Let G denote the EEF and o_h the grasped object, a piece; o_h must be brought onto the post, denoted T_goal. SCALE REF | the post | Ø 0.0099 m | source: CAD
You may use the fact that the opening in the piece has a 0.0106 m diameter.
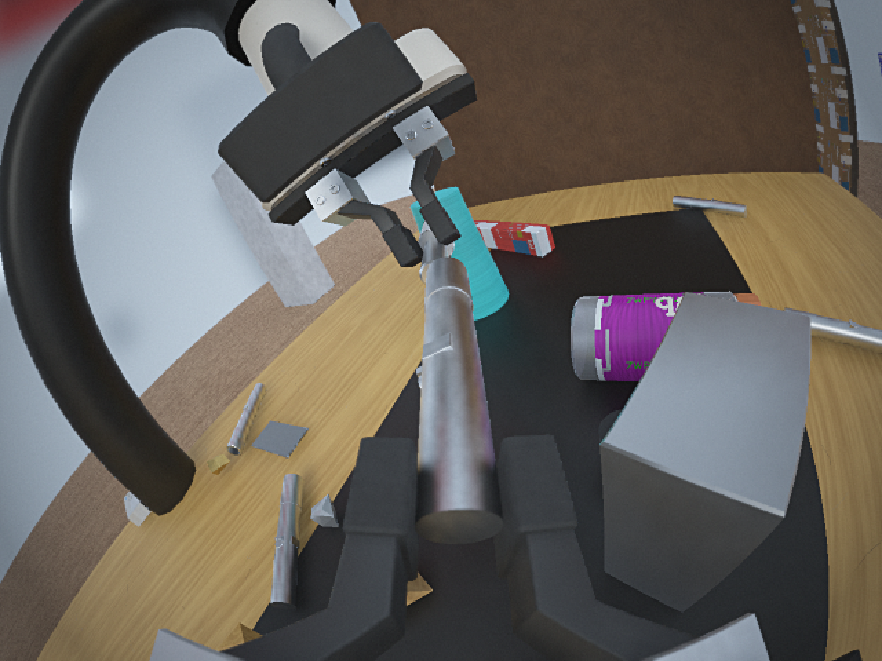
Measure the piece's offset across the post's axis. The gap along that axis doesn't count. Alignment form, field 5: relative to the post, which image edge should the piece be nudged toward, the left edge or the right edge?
Left edge

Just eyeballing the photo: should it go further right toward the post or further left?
It should go further left.

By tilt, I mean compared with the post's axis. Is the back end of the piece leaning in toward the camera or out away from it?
away

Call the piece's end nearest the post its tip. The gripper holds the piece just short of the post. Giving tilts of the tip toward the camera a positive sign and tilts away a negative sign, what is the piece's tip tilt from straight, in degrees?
+7°
